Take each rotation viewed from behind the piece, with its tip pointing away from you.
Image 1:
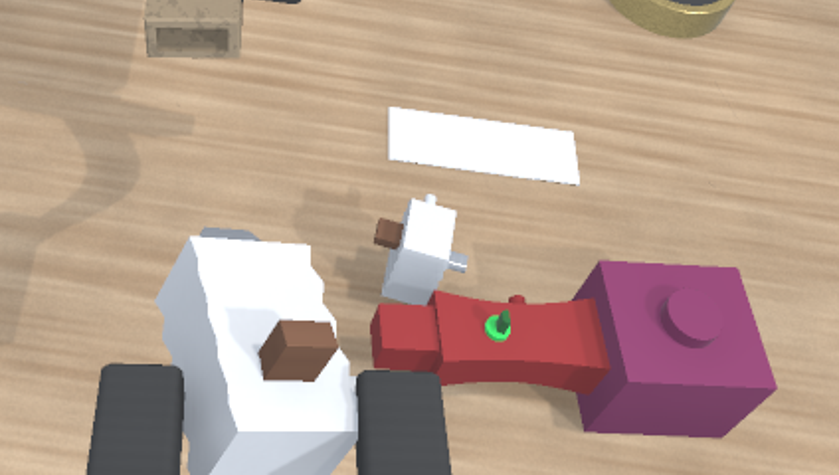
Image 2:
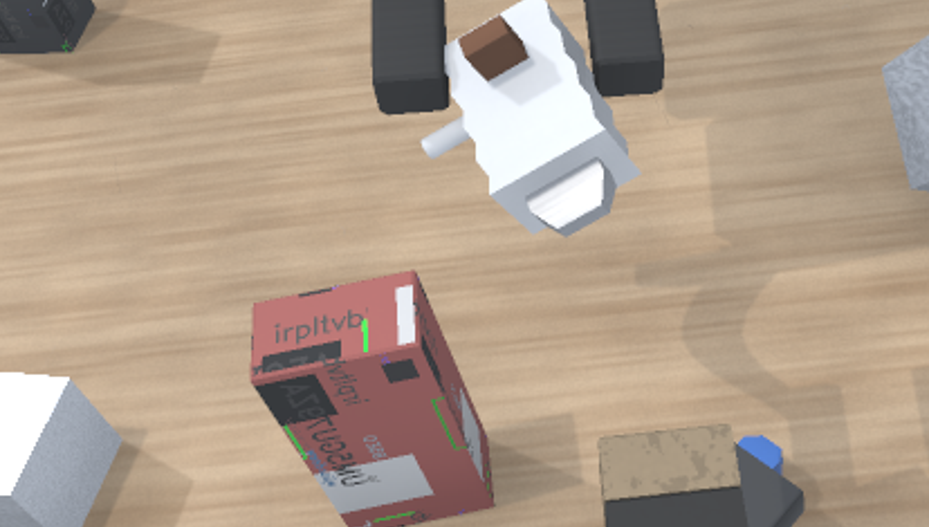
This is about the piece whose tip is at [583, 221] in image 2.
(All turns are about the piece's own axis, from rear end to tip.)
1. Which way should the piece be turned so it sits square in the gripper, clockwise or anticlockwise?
Anticlockwise
